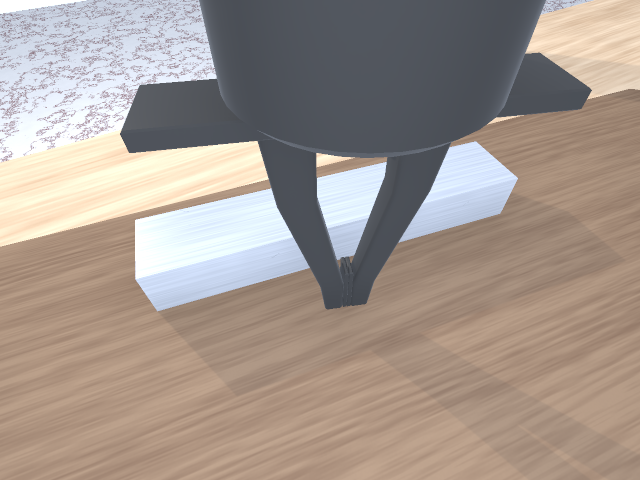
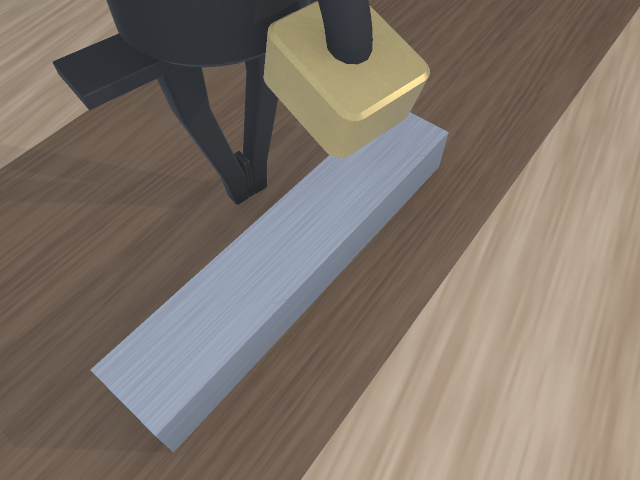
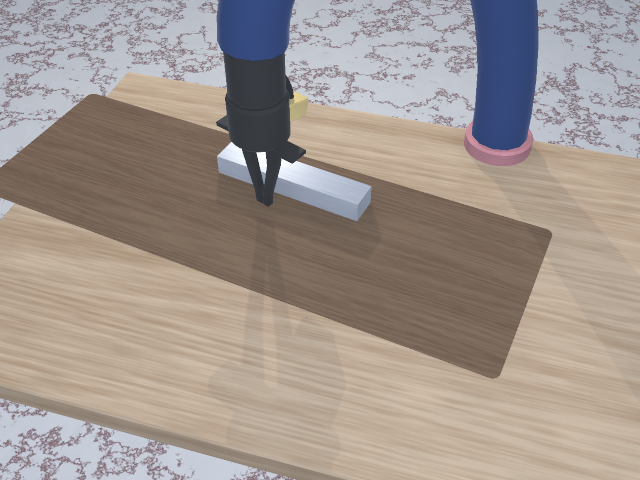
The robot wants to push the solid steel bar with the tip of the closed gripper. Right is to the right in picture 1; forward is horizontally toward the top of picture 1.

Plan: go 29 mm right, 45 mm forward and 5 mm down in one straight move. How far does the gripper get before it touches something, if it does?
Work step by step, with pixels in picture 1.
Path of the gripper's tip: (344, 298) to (392, 235)
Height above the table: 8 mm to 3 mm
After 36 mm, a finger hits the solid steel bar at (355, 220).
Answer: About 36 mm
